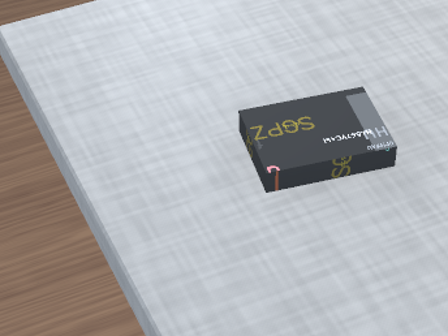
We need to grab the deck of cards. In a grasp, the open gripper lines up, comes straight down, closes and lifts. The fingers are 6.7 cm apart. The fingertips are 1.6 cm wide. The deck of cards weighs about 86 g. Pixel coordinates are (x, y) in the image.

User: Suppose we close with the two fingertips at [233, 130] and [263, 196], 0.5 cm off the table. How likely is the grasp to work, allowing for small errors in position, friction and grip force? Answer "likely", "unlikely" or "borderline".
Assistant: unlikely
